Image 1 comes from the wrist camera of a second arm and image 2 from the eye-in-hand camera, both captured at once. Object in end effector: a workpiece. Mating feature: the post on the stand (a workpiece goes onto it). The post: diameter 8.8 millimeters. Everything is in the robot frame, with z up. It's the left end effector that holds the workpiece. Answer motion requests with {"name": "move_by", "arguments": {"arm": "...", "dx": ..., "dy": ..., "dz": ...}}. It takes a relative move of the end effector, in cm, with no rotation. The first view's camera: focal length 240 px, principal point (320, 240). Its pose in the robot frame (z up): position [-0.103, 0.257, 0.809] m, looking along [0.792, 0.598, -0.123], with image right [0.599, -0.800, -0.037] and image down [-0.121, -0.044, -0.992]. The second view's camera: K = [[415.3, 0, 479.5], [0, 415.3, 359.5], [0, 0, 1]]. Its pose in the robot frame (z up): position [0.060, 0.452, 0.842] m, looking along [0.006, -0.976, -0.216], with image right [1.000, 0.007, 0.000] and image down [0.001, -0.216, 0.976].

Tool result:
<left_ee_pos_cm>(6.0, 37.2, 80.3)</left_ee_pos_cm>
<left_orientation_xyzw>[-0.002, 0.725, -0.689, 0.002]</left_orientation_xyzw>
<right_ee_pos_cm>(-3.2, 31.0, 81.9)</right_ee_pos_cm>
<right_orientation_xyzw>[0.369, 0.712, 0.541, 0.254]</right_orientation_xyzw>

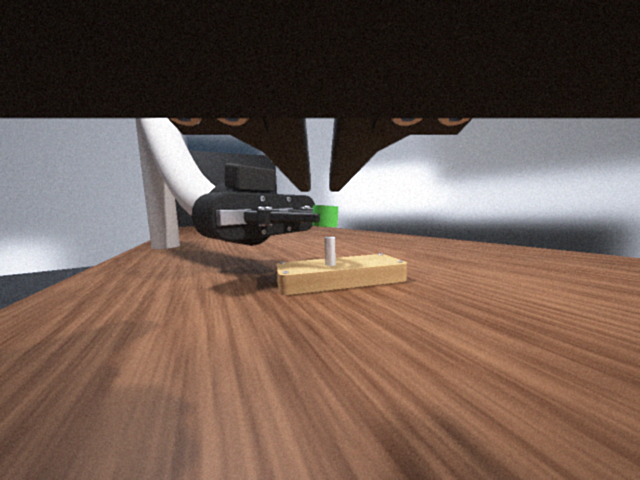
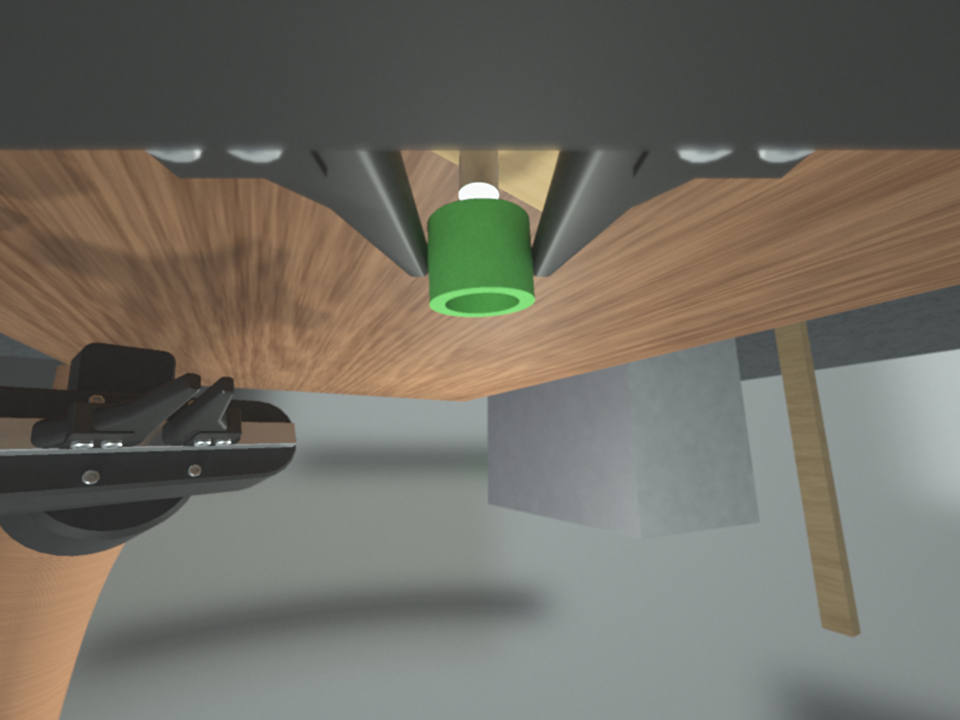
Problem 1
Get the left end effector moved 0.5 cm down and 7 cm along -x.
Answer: {"name": "move_by", "arguments": {"arm": "left", "dx": -7.0, "dy": 0.0, "dz": -0.5}}
